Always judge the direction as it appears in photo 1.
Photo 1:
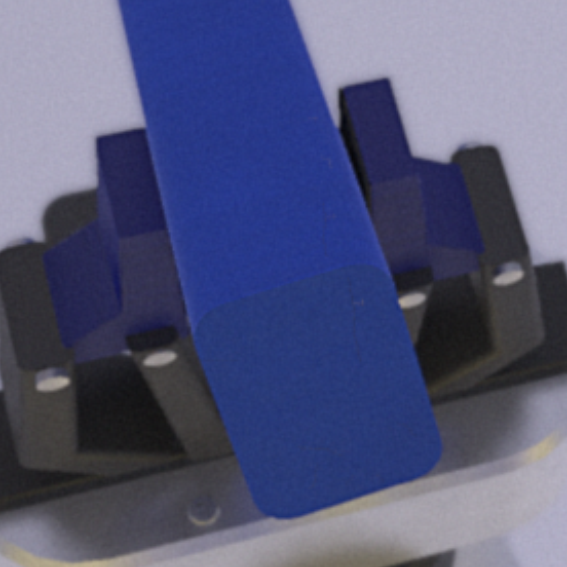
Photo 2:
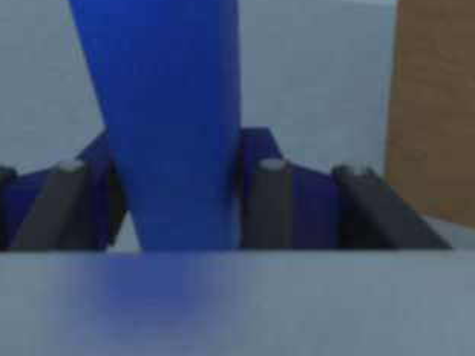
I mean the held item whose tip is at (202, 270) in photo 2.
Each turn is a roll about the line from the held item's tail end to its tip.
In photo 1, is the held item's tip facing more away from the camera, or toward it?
toward
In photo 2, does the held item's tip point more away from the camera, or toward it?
away
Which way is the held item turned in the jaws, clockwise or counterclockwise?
counterclockwise
